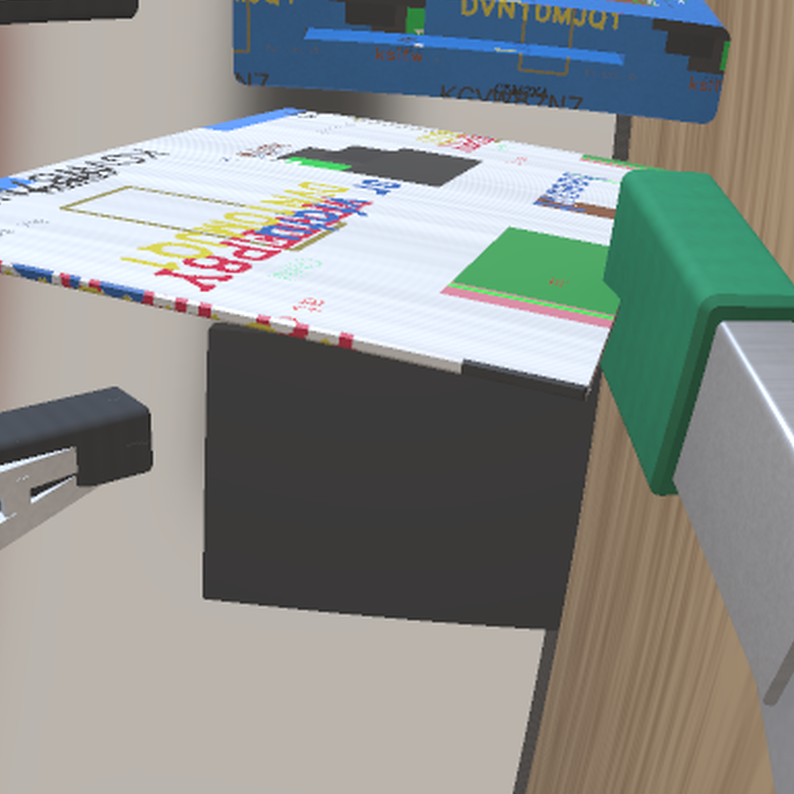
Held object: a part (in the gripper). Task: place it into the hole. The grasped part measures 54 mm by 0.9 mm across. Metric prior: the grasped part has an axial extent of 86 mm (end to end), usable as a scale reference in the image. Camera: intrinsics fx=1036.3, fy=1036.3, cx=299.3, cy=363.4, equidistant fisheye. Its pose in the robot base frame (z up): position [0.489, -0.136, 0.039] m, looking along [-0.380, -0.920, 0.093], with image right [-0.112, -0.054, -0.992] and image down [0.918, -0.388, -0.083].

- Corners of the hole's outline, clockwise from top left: (309, 28), (619, 54), (618, 63), (309, 37)
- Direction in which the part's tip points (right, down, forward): [0.38, -0.31, 0.87]
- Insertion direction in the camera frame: [0.12, -0.59, 0.80]
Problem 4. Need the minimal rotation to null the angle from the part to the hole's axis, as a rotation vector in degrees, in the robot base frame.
[-8, 14, -16]
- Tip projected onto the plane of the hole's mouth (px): (465, 44)
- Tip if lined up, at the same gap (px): (470, 137)
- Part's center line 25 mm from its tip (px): (419, 161)
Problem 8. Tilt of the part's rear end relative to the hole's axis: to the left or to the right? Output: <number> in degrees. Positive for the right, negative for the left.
-14
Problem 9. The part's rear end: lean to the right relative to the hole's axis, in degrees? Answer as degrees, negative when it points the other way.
-14
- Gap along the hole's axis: 39.8 mm
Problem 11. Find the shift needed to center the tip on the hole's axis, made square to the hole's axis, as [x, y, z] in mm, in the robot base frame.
[0.0, 0.1, 0.0]
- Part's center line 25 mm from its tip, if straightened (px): (474, 226)
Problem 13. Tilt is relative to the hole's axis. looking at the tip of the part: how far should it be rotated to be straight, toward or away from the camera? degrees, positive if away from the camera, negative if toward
-18°
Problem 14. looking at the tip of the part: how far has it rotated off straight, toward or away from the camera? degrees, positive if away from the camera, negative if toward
+18°
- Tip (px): (470, 137)
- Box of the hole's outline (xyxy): [309, 28, 619, 63]
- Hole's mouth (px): (465, 43)
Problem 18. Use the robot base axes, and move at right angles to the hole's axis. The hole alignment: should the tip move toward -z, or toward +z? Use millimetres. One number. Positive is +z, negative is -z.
0.0
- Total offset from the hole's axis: 0.1 mm
